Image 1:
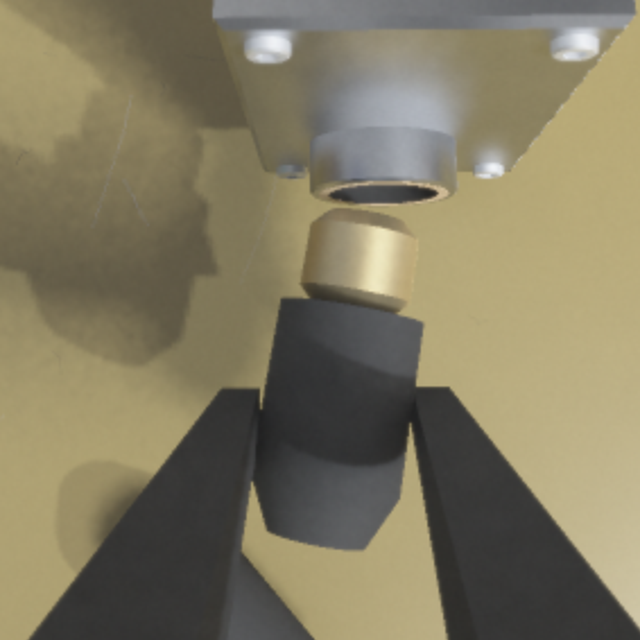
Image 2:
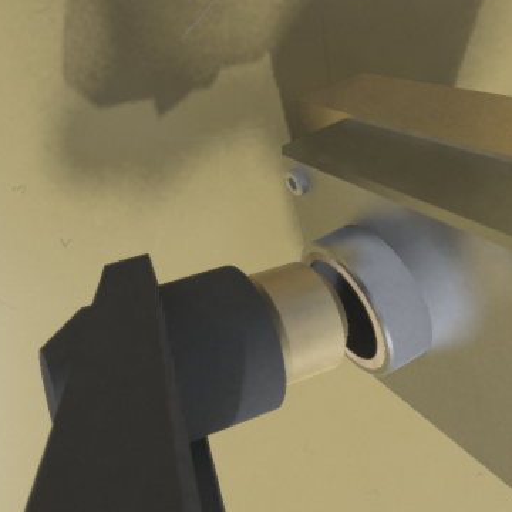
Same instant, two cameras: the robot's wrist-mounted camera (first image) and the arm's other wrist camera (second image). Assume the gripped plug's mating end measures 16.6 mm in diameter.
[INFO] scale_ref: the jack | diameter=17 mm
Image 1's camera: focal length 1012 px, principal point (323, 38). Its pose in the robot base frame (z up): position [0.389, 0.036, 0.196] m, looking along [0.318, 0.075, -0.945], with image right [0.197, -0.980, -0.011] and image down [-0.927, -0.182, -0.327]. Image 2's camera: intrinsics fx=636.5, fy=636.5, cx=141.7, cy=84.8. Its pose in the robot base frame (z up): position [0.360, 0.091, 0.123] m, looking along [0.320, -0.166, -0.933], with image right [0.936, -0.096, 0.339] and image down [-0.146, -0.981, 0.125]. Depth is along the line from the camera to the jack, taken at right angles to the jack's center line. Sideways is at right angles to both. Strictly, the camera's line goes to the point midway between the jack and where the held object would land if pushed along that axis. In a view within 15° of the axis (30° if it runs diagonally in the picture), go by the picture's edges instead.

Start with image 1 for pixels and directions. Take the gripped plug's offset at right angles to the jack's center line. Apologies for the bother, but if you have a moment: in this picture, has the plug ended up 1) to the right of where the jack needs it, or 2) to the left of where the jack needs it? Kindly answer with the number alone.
2

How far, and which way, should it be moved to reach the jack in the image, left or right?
3 mm right

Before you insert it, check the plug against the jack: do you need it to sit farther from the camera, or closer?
Farther

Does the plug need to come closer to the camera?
No.

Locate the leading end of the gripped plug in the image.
(367, 217)

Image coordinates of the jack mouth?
(383, 194)

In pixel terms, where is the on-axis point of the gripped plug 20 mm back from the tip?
(345, 353)

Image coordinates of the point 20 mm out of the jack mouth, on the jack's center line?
(386, 329)

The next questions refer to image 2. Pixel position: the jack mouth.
(341, 308)

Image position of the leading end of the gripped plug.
(324, 309)

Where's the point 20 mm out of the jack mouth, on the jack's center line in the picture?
(237, 365)

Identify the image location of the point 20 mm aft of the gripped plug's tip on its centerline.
(212, 346)

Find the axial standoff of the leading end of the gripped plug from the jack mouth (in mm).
4 mm

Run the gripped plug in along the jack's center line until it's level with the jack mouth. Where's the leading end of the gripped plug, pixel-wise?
(343, 299)

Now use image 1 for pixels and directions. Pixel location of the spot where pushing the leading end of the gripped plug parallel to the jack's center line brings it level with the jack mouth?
(366, 192)

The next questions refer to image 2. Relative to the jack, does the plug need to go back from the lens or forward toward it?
Back from the lens, 3 mm.

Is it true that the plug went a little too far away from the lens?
No
